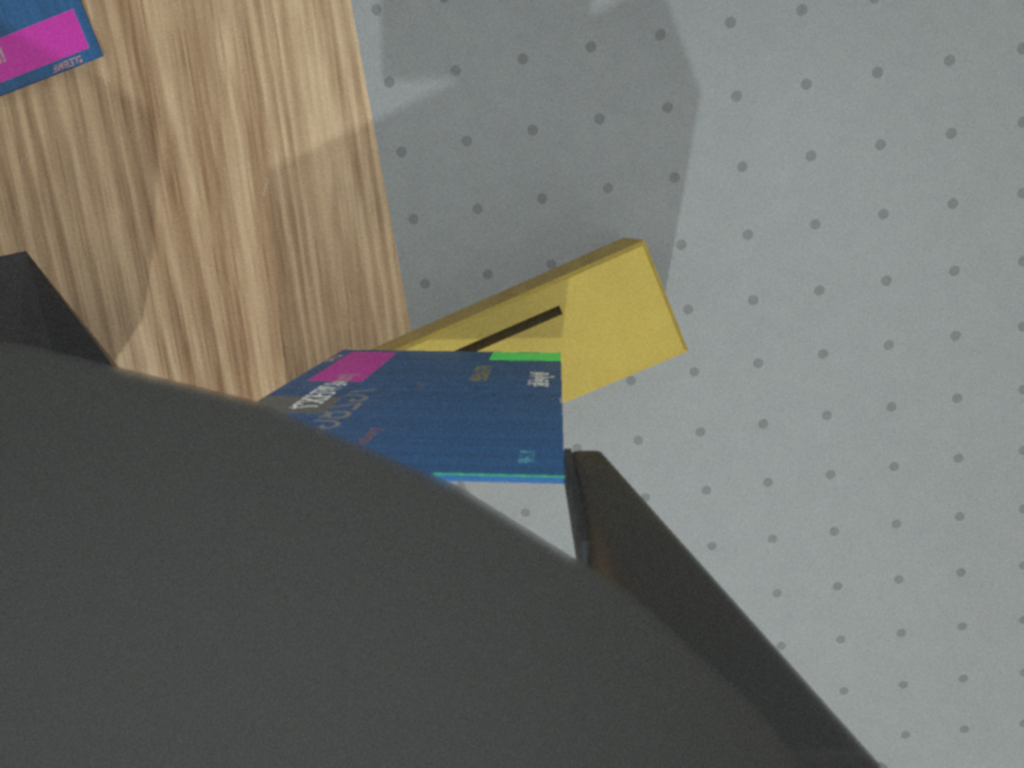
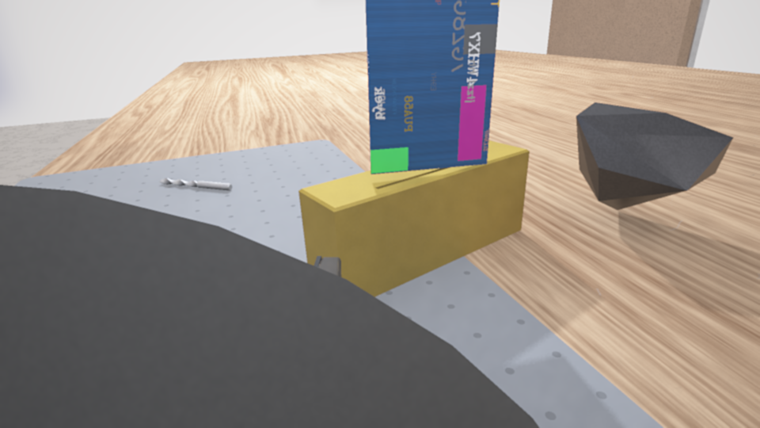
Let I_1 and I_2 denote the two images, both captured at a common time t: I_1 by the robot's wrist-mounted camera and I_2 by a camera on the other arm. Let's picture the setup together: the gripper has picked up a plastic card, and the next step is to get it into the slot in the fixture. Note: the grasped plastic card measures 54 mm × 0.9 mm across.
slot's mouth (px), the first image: [458, 354]
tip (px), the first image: [451, 352]
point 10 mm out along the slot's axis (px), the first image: [453, 361]
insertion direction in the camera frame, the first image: [0.04, -0.21, 0.98]
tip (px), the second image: [430, 169]
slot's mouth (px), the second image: [426, 173]
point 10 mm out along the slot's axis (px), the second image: [426, 152]
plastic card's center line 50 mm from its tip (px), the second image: [433, 49]
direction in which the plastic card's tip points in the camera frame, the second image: [0.02, 0.92, 0.40]
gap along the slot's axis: 2 mm
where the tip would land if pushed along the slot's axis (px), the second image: [430, 173]
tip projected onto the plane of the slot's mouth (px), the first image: [452, 351]

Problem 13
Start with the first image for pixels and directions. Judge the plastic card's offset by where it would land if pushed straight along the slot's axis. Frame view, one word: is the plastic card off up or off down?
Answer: up

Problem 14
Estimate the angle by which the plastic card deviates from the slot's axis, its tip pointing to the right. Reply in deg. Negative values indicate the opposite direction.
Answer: 1

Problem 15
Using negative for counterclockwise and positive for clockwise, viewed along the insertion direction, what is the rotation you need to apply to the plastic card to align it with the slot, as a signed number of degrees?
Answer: -24°
